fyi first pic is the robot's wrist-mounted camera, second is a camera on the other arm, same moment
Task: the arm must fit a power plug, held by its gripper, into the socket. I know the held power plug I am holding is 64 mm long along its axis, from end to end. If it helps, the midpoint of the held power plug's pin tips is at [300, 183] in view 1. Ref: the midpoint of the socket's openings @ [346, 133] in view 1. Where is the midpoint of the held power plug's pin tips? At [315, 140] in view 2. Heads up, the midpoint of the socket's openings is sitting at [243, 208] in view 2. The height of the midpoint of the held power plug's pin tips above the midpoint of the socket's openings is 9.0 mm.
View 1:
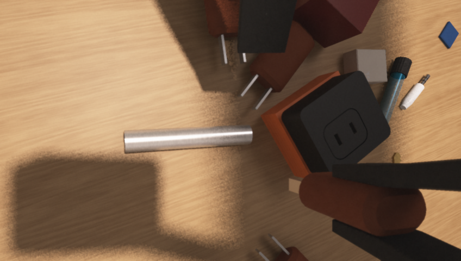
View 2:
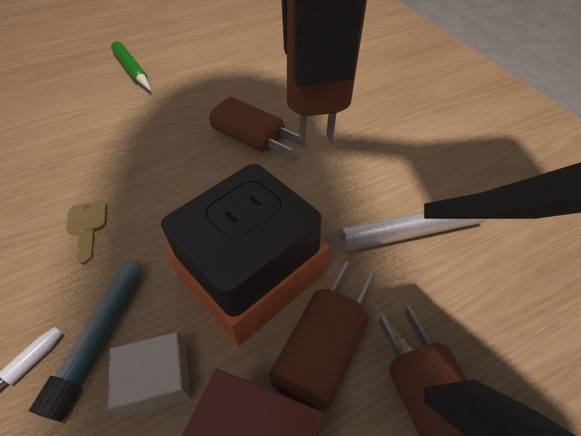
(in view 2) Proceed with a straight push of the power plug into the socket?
No. Swing the power plug's tail end 2.2 degrees left, pivoting on its leading end. Twist it 32.3 degrees counterclockwise, as seen from its tail end. Shift the power plug 33.4 mm left and 30.0 mm towards the camera. Then slide it straight in.

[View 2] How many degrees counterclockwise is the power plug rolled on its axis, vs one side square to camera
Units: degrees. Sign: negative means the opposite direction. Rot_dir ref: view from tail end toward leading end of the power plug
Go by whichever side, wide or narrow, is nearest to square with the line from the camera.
15.6
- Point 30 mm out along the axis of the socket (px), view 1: [387, 134]
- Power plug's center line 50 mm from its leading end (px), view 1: [370, 203]
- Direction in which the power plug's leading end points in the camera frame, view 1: [-0.31, 0.01, 0.95]
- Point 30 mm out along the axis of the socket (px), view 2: [233, 155]
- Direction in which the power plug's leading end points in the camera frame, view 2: [-0.03, 0.62, 0.79]
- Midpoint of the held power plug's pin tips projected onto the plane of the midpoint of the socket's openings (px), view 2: [315, 155]
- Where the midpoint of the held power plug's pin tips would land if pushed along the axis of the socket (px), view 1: [291, 181]
